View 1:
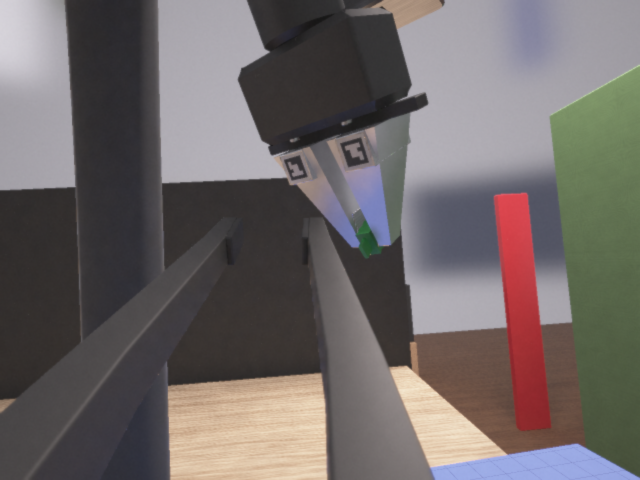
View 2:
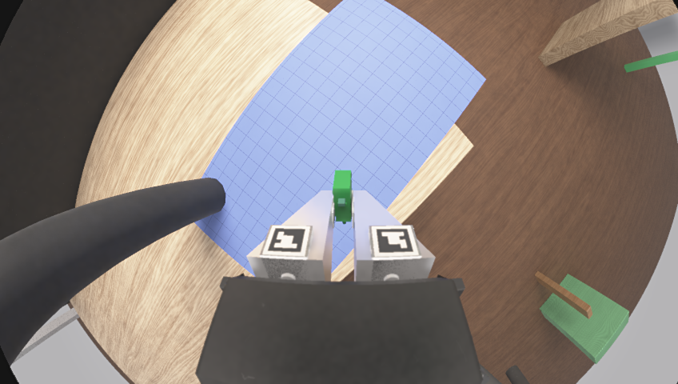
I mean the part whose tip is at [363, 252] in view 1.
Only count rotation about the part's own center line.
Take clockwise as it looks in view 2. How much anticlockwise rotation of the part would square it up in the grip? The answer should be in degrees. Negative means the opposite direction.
3
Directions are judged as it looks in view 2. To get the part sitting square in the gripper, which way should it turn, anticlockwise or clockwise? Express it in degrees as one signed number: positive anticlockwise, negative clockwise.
3
